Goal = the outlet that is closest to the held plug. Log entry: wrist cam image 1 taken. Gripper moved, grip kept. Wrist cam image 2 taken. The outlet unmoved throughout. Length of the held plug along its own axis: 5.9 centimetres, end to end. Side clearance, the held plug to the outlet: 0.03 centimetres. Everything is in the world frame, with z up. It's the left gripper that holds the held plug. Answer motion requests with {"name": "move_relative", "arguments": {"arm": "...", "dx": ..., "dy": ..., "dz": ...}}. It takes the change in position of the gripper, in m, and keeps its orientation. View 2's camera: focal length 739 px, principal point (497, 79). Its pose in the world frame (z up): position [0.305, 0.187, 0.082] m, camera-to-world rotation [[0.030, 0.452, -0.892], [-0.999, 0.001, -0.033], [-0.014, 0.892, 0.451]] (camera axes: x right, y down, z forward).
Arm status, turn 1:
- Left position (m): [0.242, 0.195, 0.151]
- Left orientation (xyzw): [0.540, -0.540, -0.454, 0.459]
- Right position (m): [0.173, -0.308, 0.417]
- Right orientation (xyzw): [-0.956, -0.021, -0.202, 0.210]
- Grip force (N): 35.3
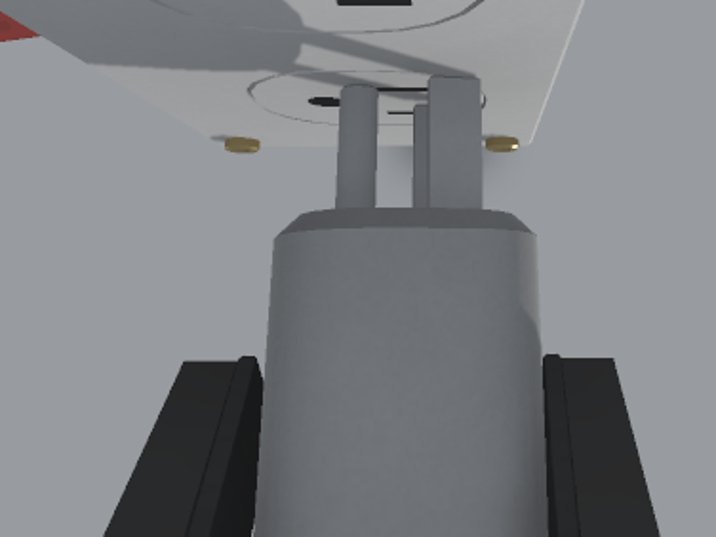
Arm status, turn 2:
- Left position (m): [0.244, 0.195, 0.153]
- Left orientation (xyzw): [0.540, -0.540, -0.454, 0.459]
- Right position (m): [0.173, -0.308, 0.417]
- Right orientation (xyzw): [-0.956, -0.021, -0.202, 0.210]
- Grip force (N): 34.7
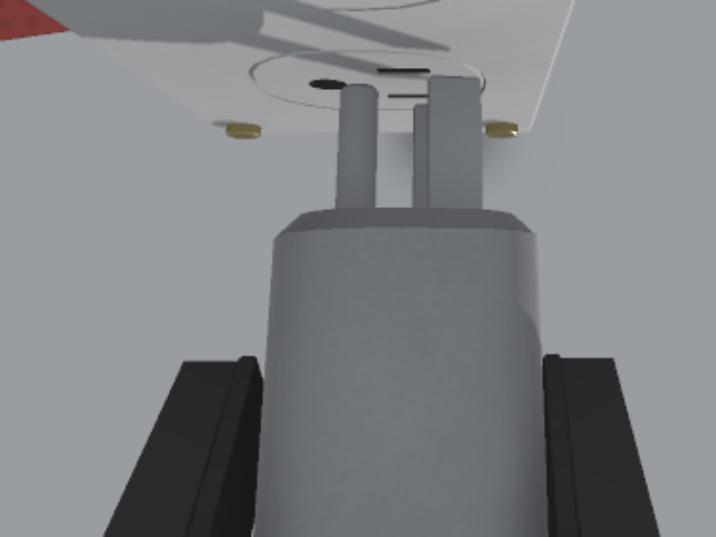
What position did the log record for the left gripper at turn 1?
[0.242, 0.195, 0.151]
